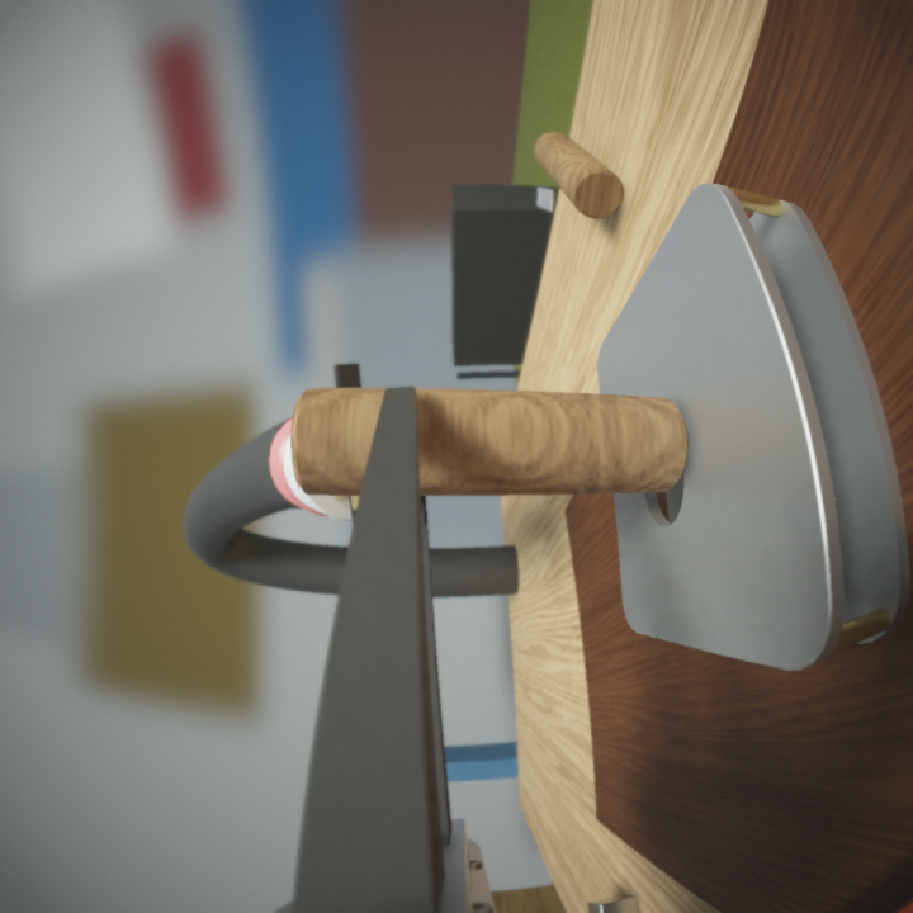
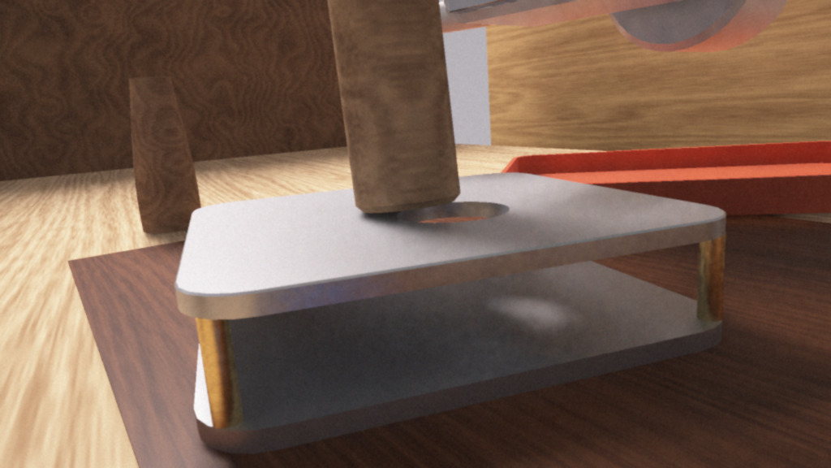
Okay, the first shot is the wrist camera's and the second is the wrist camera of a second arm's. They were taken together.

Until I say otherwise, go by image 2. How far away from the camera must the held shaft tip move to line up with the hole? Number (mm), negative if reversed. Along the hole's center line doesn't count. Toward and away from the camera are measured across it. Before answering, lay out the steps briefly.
Image 2: tip at (408,205), hole at (453,211)
Image 1: tip at (665,444), hole at (661,480)
Let g be the gap along the axis, d the offset away from image 2's camera, and s the offset to the right in image 2
s ≈ -10.8 mm
In image 2 it looks 2.0 mm out along the axis: 0.98 g + 0.18 d + 0.01 s = 2.0
In image 1 it looks -1.8 mm out along the axis: 0.89 g - 0.44 d + 0.07 s = -1.8
Solving: g = 1.3 mm, d = 4.9 mm
Answer: -4.9
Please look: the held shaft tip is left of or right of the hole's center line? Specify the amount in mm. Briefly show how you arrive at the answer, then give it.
Tip at (408,205), hole at (453,211)
Gap along the axis ≈ 1.2 mm
Pushed straight in, it lands at (409,210)
Its miss has a component of 43.7 px left
Scale that way ≈ 4.03 px/mm
Offset = 43.7 / 4.03 = 10.8 mm
Answer: Left, 10.8 mm
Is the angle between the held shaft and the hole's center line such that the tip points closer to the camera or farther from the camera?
Closer
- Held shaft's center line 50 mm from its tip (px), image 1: (493,442)
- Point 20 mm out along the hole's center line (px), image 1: (599,484)
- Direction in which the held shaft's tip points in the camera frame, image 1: [0.99, 0.00, 0.10]
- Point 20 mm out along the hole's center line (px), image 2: (448,128)
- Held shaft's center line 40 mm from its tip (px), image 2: (388,42)
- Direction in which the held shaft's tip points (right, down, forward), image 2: [0.12, 0.98, 0.13]
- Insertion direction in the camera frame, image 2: [0.07, 0.98, 0.21]
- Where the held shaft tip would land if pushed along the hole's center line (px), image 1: (669,444)
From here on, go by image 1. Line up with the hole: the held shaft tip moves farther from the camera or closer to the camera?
Farther
